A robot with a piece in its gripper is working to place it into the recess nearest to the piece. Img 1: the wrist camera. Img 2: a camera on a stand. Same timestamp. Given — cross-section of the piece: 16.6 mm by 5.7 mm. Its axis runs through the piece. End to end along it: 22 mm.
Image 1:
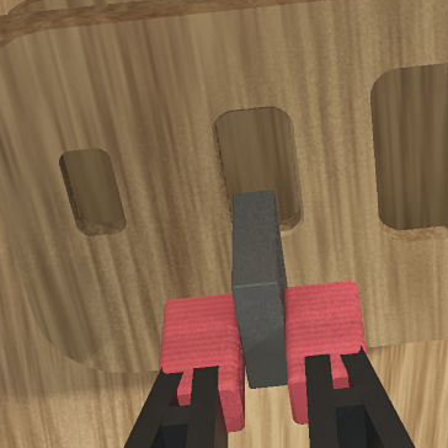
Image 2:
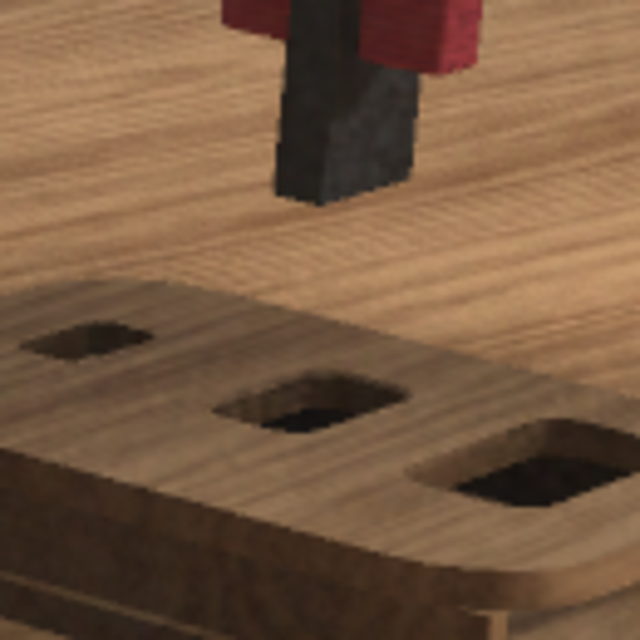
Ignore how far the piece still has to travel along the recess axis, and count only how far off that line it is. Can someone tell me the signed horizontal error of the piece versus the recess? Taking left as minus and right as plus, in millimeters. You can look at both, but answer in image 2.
+1.0 mm
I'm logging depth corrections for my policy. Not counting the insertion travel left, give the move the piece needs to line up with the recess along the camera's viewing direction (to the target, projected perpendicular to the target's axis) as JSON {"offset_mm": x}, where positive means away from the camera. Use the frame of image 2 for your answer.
{"offset_mm": -1.3}
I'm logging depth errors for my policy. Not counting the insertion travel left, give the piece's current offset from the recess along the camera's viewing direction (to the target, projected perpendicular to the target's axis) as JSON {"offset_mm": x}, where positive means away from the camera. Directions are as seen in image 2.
{"offset_mm": 1.3}
